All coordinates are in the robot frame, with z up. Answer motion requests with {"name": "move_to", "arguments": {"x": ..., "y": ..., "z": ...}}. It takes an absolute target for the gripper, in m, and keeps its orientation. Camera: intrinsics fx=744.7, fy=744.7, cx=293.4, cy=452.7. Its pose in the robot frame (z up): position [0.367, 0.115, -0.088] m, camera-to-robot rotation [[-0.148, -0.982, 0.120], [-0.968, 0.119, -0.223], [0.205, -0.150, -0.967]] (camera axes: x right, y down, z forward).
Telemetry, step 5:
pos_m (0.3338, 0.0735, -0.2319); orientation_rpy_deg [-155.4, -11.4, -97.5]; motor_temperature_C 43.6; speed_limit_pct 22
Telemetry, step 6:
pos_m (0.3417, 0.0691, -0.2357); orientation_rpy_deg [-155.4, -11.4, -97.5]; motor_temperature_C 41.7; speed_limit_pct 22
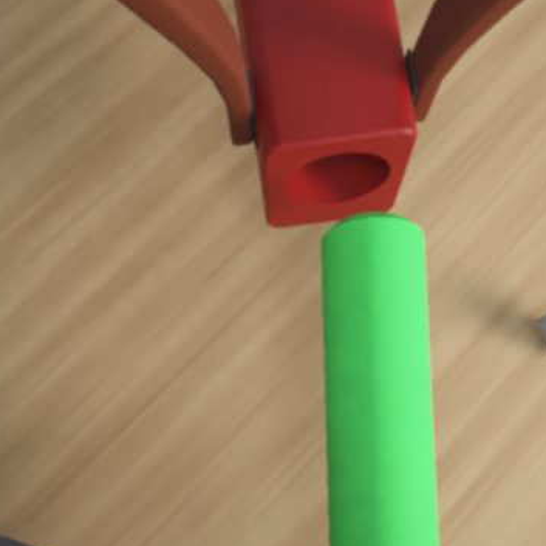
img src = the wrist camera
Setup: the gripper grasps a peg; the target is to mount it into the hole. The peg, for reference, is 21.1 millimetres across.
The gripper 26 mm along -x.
{"name": "move_to", "arguments": {"x": 0.3157, "y": 0.0691, "z": -0.2357}}

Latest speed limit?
22%

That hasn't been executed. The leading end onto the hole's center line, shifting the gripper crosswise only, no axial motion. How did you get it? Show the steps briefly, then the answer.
Now at (0.3417, 0.0691, -0.2357)
Move by (0.0001, 0.0044, -0.0033)
x: 0.3417 + 0.0001 = 0.3418
y: 0.0691 + 0.0044 = 0.0735
z: -0.2357 - 0.0033 = -0.2390
So: {"name": "move_to", "arguments": {"x": 0.3418, "y": 0.0735, "z": -0.2390}}
